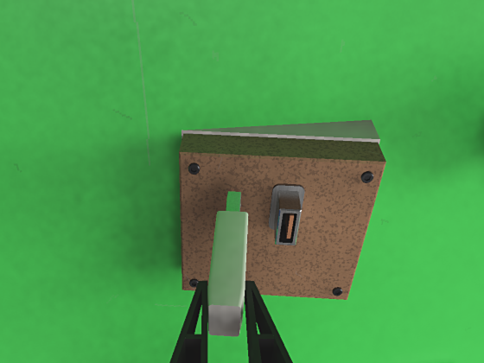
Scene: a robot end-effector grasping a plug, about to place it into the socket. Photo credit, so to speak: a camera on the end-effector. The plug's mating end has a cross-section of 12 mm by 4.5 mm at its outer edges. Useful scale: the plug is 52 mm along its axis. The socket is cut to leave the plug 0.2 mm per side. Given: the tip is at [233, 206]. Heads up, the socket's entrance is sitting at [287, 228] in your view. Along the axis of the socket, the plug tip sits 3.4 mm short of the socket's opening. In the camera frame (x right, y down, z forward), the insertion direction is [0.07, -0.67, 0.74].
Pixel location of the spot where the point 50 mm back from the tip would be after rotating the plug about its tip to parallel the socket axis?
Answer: [227, 307]

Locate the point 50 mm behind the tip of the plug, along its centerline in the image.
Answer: [224, 316]

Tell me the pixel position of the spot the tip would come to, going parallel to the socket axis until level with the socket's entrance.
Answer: [234, 201]

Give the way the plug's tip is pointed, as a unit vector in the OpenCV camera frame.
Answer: [0.09, -0.72, 0.69]

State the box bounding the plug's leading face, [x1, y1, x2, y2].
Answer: [226, 190, 241, 221]

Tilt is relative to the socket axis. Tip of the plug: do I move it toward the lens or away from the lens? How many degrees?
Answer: Away from the lens, 3.8°

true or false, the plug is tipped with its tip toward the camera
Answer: true

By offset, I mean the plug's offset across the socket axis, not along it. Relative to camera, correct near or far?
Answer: Far

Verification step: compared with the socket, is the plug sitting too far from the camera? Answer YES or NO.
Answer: NO

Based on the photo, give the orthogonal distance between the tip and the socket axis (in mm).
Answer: 22 mm
